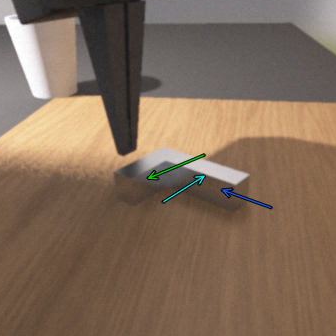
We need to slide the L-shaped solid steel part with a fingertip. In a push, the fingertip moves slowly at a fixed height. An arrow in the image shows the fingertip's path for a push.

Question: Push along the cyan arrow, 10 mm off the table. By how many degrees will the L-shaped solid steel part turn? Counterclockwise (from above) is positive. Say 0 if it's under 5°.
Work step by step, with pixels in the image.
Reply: The push goes from (163, 201) to (203, 176).
In the image, it goes mostly right.
The center of mass is at (179, 178).
The push's line passes below the center of mass.
Pushing right, below the center of mass, turns it counterclockwise.
Answer: 24
